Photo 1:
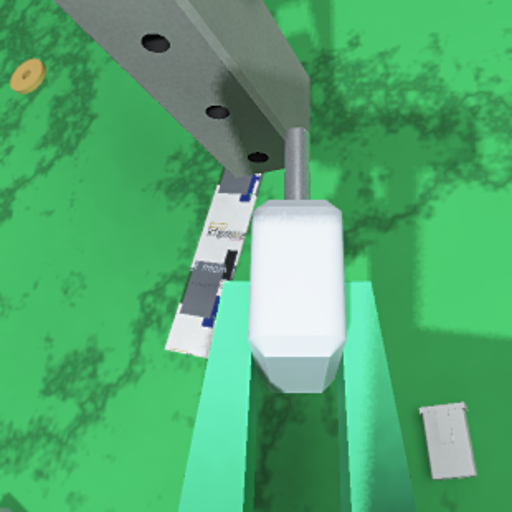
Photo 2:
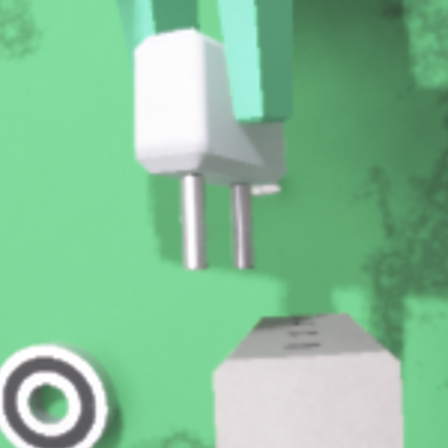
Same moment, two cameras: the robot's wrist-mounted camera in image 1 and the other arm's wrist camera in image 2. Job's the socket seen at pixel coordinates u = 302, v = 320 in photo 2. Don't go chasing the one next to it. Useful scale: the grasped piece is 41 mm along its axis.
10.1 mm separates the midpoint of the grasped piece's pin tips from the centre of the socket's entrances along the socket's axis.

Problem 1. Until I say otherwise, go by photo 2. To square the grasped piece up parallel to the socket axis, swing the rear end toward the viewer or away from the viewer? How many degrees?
0.0°
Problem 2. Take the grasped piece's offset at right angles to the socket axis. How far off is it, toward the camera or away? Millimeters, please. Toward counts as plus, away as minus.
+2.0 mm
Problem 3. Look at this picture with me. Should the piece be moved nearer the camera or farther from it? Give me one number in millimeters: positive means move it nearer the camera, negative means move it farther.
-2.0 mm
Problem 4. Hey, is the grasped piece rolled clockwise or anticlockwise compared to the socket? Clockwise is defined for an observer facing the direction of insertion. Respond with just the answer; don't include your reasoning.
Clockwise
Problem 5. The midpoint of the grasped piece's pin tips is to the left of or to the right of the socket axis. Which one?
Left
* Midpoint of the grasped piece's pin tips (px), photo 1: x=297, y=159
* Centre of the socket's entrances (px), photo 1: x=239, y=136
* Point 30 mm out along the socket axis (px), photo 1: x=232, y=271
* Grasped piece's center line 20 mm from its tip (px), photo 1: x=297, y=256
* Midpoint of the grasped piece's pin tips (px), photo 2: x=221, y=269
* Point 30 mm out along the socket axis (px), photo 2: x=294, y=160
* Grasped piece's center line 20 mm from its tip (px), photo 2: x=217, y=162
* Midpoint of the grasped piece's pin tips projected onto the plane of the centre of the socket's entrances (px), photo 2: x=223, y=324
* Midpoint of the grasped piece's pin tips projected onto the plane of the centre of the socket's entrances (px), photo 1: x=297, y=115
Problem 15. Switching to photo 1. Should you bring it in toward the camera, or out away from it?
Out away from it
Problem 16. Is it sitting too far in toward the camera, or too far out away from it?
Too far in toward the camera
